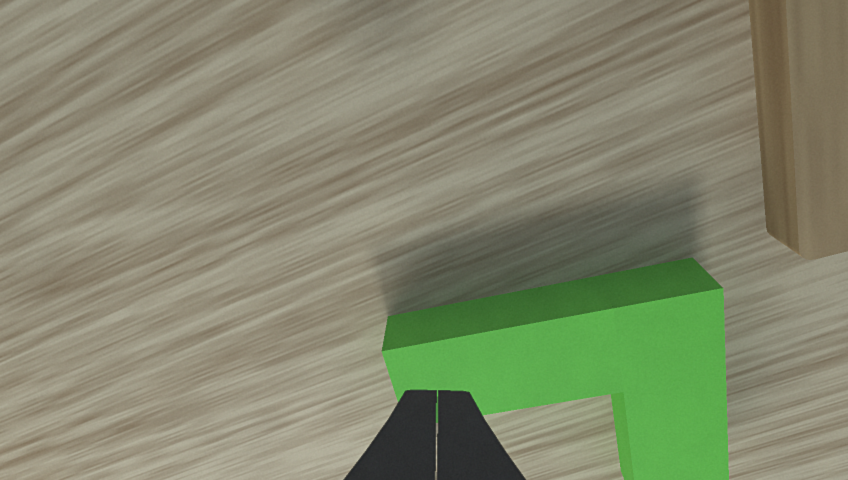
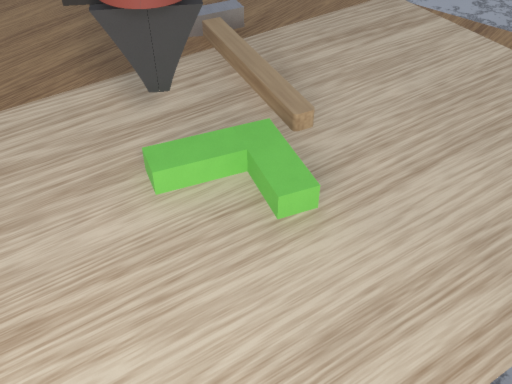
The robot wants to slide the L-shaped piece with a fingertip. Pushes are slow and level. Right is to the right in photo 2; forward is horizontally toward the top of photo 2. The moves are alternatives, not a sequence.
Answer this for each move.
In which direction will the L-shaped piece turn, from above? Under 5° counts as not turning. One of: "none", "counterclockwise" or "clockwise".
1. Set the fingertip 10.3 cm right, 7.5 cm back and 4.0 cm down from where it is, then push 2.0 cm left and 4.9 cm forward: counterclockwise
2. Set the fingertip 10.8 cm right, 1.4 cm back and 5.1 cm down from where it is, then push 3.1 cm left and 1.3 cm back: clockwise
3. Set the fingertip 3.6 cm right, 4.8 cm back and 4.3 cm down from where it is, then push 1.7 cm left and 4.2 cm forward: clockwise
